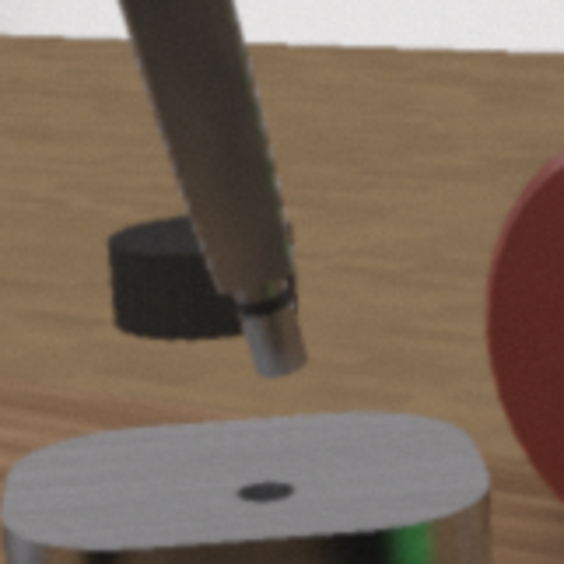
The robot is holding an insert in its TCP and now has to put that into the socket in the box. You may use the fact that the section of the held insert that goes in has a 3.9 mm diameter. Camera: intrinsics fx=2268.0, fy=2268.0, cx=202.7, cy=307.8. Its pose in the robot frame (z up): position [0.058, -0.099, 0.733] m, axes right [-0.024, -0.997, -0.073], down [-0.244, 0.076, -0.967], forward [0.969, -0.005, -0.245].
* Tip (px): (282, 365)
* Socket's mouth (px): (265, 492)
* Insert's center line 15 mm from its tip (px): (227, 174)
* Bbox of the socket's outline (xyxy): [235, 482, 295, 502]
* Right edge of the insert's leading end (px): (308, 358)
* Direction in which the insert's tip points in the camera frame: [0.26, 0.88, 0.40]
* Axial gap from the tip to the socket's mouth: 10.2 mm
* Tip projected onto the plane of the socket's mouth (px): (291, 500)
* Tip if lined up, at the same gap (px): (256, 358)
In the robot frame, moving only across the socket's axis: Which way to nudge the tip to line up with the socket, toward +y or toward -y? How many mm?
1.7 mm +y
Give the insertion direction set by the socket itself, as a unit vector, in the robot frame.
[0.00, 0.00, -1.00]
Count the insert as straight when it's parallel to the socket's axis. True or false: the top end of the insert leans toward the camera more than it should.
True
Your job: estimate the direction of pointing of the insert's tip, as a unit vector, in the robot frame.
[0.17, -0.20, -0.97]
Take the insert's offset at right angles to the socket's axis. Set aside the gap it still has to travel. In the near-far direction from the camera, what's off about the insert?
It's too near the camera.
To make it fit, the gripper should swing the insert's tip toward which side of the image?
Left
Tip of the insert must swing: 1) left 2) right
1
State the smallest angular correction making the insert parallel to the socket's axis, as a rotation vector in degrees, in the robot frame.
[12, 10, 0]
